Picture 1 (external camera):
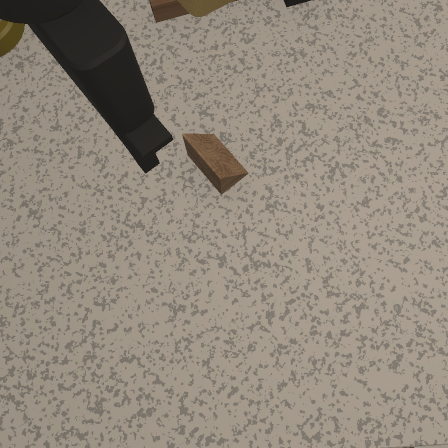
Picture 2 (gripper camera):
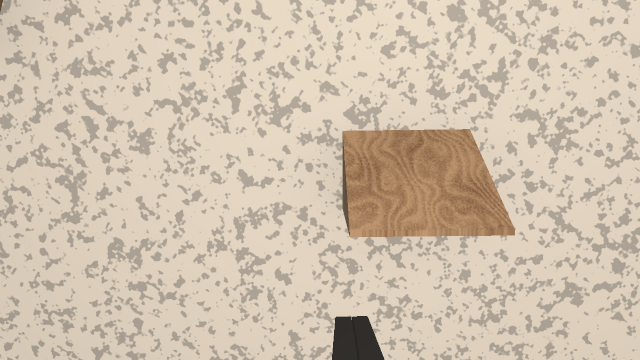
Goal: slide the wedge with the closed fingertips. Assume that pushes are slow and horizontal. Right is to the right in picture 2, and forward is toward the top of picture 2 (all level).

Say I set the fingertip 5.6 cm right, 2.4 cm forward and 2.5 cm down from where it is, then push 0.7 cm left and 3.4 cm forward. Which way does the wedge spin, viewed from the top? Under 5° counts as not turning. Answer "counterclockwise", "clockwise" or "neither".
counterclockwise
